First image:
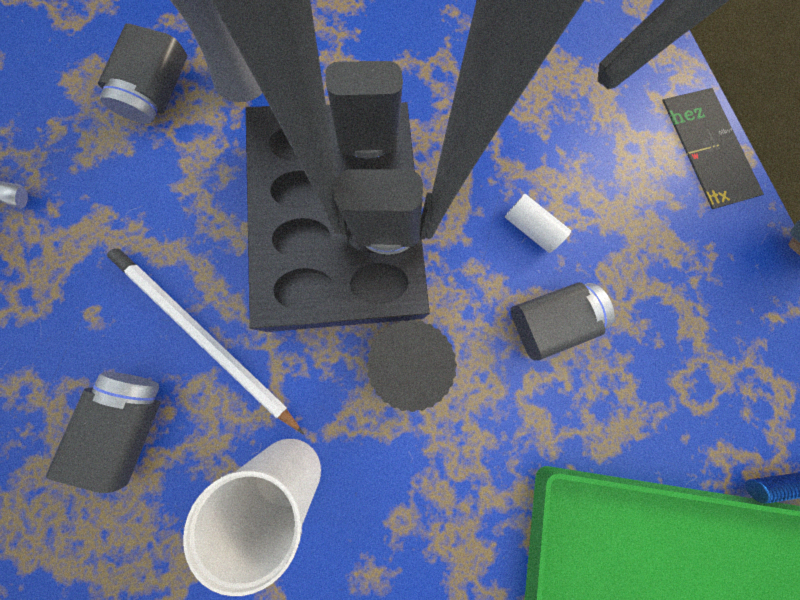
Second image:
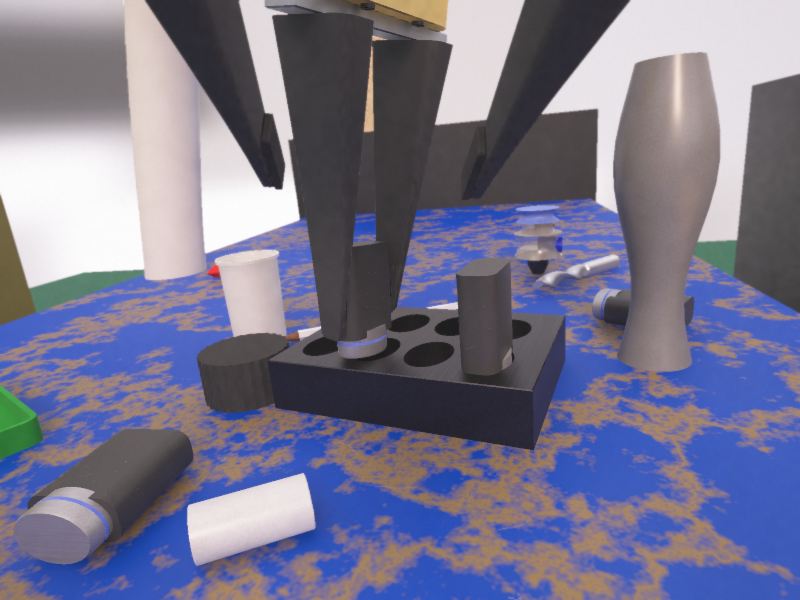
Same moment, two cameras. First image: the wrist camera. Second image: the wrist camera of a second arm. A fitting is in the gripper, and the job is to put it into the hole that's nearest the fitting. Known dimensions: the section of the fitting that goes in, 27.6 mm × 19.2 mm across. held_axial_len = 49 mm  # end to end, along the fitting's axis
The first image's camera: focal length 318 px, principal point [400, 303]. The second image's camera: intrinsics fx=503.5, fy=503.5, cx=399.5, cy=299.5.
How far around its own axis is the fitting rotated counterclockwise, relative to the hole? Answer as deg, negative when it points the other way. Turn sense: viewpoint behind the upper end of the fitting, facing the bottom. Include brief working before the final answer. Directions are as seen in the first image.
Across its bottom, its midline runs from [363, 236] to [412, 237]
Matched to the hole, that would run from [363, 239] to [412, 234]
So it's rolled about 7° clockwise
So: -7

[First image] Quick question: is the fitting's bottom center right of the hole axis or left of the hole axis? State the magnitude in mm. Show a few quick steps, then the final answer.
Bottom at [388, 237], hole at [375, 233]
Gap along the axis ≈ 1.5 mm
Pushed straight in, it lands at [388, 238]
Its miss has a component of 12.8 px right
Scale that way ≈ 1.91 px/mm
Offset = 12.8 / 1.91 = 6.7 mm
So: 6.7 mm right

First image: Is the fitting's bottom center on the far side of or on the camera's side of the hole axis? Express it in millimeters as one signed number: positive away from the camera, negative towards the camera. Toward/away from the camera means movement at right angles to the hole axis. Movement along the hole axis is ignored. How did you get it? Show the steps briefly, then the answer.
The first image: bottom at [388, 237], hole at [375, 233]
The second image: bottom at [363, 350], hole at [376, 348]
Let g be the gap along the axis, d the offset away from the first image's camera, and s the offset to the right in the first image
s ≈ 6.7 mm
In the first image it looks -2.1 mm out along the axis: 0.37 g + 0.93 d - 0.05 s = -2.1
In the second image it looks -0.1 mm out along the axis: 0.93 g - 0.21 d - 0.29 s = -0.1
Solving: g = 1.4 mm, d = -2.5 mm
So: -2.5

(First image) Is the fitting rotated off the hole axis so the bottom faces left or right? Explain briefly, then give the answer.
Bottom at [388, 237]
30 mm back along its center line: [383, 212]
If it were straight, that would be at [390, 211]
The difference has a component of 7.1 px left
At about 2.34 px/mm, that's 7.1 / 2.34 = 3.0 mm
Its upper end leans asin(3.0 / 30) = 6° that way, so its bottom points right
So: right

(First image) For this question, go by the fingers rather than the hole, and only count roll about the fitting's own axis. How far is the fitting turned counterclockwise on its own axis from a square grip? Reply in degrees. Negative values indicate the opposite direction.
0
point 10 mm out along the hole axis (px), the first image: [375, 225]
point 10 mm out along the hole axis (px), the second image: [373, 328]
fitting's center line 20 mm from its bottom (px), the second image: [360, 307]
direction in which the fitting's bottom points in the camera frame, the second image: [0.04, 0.98, 0.18]
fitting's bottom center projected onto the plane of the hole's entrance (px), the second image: [363, 353]

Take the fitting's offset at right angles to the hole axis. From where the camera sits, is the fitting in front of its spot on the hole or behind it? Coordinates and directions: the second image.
in front

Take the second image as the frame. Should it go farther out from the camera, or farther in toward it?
Farther out from the camera, 3.9 mm.
